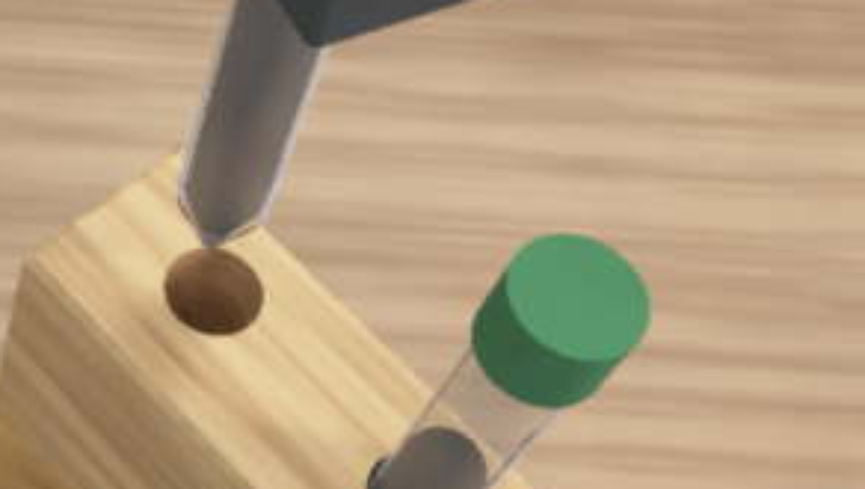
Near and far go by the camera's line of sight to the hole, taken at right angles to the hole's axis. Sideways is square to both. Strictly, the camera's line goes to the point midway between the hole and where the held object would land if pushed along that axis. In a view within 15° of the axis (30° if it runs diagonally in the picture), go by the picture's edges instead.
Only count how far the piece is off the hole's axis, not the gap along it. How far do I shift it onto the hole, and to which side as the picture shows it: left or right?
2.6 mm to the right

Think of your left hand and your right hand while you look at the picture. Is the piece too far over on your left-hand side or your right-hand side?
It's too far over on the left-hand side.

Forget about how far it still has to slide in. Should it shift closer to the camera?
Yes

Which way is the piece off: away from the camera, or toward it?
away

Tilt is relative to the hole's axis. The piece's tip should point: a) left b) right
a
